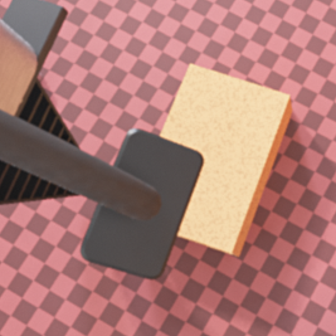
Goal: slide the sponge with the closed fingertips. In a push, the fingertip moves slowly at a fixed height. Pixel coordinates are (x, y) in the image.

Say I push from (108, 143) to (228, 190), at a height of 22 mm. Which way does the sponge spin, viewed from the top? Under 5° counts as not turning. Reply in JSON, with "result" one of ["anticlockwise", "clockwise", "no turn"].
{"result": "anticlockwise"}

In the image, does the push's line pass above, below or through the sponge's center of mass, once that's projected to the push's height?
Below it

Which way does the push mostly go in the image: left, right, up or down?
right
